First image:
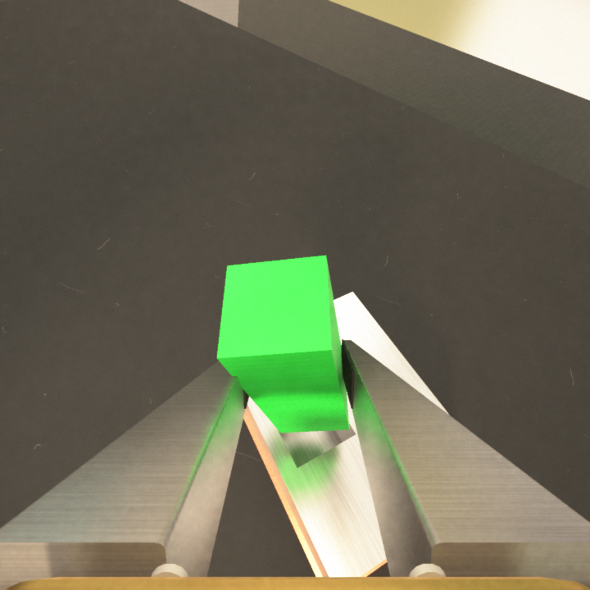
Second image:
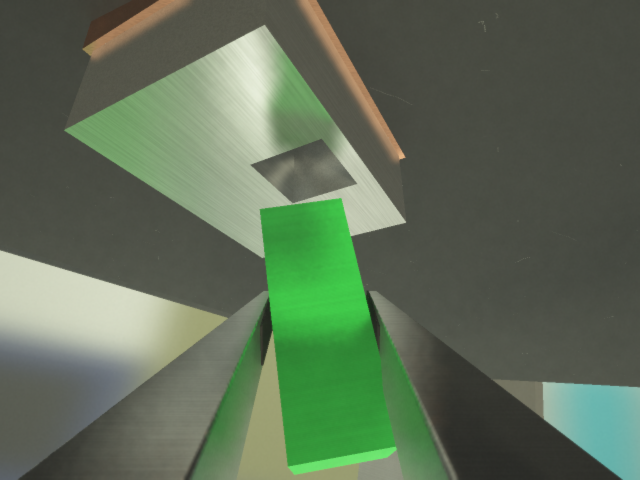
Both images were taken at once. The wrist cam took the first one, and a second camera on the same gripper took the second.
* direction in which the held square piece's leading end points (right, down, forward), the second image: [-0.16, -0.83, 0.53]

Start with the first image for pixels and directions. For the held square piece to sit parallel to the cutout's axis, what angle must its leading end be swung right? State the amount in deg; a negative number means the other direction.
-9

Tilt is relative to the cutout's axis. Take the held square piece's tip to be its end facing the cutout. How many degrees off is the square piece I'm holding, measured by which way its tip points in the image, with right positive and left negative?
9°
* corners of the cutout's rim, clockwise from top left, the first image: (266,408), (322,379), (356,434), (297,468)
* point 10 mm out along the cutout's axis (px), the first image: (311,414)
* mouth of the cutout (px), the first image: (310,421)
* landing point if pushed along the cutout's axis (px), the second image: (303,178)
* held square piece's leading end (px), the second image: (302,226)
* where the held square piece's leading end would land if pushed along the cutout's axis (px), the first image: (312,415)

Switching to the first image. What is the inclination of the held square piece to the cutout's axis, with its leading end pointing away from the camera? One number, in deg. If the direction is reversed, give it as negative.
6

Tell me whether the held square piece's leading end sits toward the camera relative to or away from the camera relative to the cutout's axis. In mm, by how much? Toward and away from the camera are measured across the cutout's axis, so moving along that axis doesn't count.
away, 3.0 mm
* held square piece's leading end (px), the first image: (313,397)
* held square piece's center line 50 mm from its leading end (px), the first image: (297,357)

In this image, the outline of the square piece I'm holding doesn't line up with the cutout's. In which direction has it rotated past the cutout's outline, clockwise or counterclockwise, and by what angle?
Clockwise, 28°.

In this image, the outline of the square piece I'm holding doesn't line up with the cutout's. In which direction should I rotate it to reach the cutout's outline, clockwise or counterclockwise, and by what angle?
Counterclockwise, 28°.

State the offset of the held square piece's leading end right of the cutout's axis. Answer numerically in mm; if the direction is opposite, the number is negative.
0.7

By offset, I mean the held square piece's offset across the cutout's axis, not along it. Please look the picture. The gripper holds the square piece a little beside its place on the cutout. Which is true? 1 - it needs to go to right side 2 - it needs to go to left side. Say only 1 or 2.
2
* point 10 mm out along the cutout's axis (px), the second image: (305,193)
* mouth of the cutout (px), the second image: (305,174)
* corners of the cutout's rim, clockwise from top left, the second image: (249,164), (321,138), (357,183), (292,203)
